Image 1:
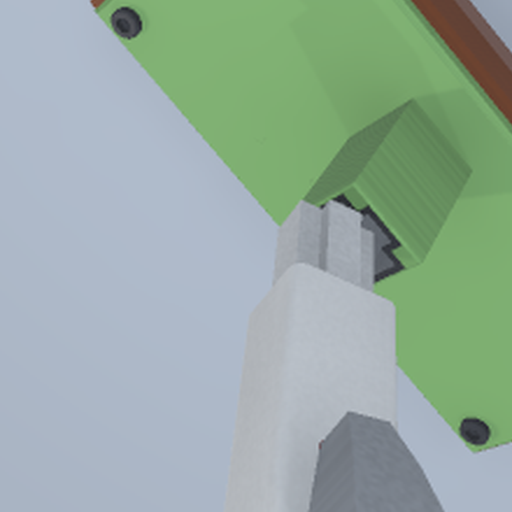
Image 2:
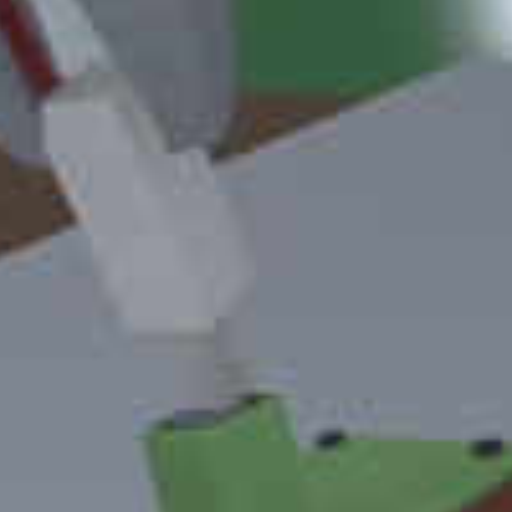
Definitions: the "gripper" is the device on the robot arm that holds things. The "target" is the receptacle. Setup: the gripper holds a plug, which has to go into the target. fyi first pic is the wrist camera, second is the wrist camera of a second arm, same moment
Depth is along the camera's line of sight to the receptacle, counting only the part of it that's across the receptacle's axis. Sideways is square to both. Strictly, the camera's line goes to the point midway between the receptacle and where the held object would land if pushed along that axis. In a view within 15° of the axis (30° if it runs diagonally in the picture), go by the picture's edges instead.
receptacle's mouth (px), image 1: [352, 242]
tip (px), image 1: [325, 229]
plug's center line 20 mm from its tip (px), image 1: [319, 340]
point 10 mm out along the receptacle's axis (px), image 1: [324, 285]
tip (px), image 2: [229, 384]
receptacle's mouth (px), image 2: [211, 411]
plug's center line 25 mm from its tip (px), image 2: [169, 245]
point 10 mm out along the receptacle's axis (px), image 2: [195, 345]
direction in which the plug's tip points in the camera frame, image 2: [0.25, 0.86, 0.44]
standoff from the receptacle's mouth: 2.4 mm
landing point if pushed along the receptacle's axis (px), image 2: [233, 400]
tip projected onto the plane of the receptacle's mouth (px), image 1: [332, 219]
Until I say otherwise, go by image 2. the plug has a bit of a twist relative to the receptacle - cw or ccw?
ccw
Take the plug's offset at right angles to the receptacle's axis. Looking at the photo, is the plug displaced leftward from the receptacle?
No
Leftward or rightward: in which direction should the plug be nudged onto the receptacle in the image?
Leftward
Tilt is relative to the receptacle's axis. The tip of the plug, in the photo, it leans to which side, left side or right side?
right
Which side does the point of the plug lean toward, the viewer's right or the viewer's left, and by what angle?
The viewer's right, 8°
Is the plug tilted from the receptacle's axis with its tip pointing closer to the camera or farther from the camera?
farther
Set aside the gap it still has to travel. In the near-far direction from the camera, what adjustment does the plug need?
Move it nearer the camera.
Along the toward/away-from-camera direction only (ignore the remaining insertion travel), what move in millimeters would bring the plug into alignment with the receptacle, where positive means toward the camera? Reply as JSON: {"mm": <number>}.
{"mm": 2.7}
